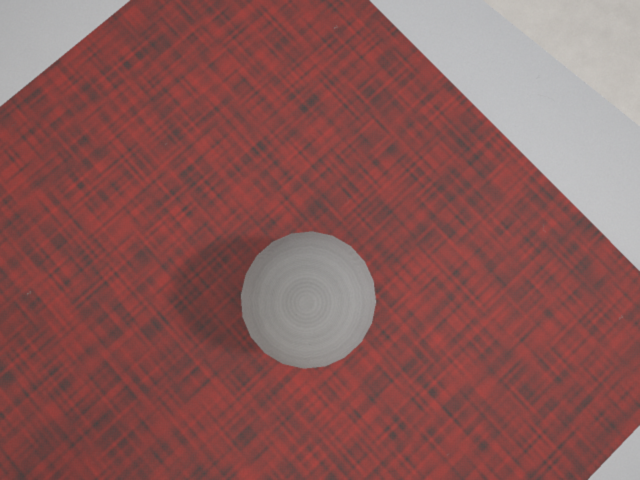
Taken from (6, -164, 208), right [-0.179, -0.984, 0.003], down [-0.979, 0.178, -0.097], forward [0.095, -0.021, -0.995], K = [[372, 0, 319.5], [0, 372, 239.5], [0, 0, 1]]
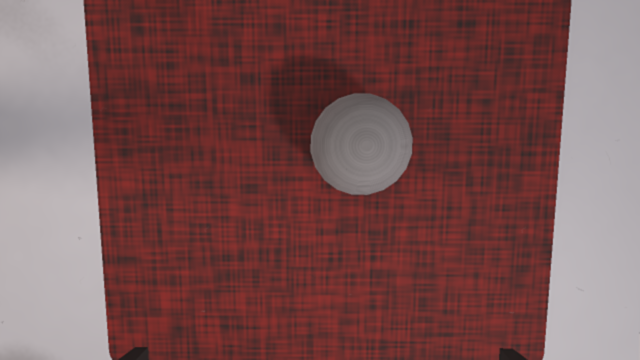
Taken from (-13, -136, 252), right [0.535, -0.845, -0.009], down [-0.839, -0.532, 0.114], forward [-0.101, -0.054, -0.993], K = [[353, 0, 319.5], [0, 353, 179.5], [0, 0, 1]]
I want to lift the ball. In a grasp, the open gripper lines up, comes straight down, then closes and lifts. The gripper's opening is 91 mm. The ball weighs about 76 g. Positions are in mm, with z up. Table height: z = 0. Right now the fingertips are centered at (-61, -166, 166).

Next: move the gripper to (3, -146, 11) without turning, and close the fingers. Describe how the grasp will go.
It's held firmly, and lifts cleanly.

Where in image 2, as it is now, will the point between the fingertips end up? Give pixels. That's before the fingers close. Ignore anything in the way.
(347, 127)

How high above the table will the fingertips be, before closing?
11 mm
